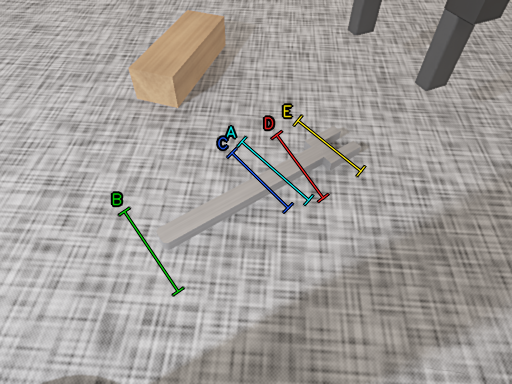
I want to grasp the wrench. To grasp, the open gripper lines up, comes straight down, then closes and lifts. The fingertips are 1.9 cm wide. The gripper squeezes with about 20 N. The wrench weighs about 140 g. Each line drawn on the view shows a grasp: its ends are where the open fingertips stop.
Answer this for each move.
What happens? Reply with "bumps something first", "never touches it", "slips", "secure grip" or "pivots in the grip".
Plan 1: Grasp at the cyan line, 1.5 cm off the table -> never touches it
